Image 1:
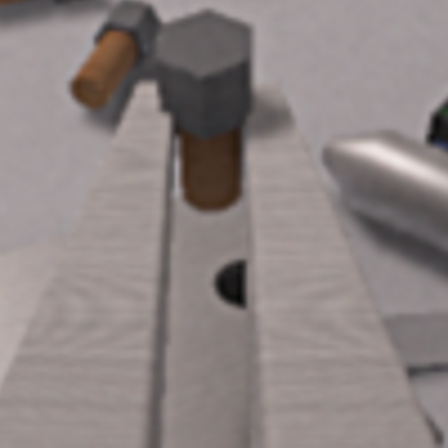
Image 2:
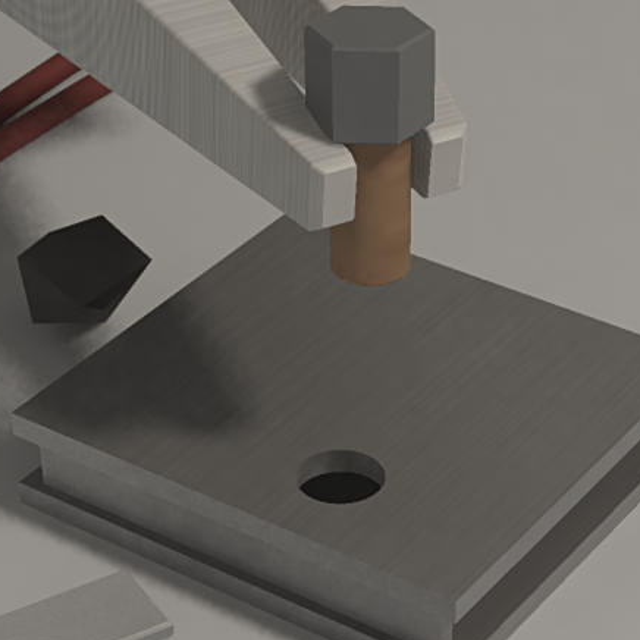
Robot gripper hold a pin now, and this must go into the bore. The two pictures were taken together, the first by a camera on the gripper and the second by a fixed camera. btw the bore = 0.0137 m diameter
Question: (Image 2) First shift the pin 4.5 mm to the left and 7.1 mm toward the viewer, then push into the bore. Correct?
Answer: Not yet. Tilt the pin's top 4 degrees toward the viewer, pivoting on its tip. Then make that move, and slide it straight in.

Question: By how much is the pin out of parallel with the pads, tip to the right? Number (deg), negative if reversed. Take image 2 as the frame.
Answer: -2
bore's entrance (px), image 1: (245, 283)
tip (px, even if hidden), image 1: (211, 191)
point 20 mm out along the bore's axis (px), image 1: (248, 219)
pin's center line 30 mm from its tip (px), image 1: (206, 73)
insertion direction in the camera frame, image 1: [0.02, 0.83, 0.56]
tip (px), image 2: (370, 269)
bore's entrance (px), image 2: (340, 476)
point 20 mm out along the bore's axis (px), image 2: (339, 365)
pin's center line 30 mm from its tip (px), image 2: (369, 74)
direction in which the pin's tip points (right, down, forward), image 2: [0.00, 0.83, 0.55]
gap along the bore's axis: 31.9 mm
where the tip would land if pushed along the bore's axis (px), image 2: (370, 448)
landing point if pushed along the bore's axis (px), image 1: (210, 298)

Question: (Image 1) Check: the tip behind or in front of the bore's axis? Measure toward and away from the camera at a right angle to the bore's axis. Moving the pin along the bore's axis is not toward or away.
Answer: in front

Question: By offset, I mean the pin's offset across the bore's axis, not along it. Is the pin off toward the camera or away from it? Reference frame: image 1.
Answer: toward

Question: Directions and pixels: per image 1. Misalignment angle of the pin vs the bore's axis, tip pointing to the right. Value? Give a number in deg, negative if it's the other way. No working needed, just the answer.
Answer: 2

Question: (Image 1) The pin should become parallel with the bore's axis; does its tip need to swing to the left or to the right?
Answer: left
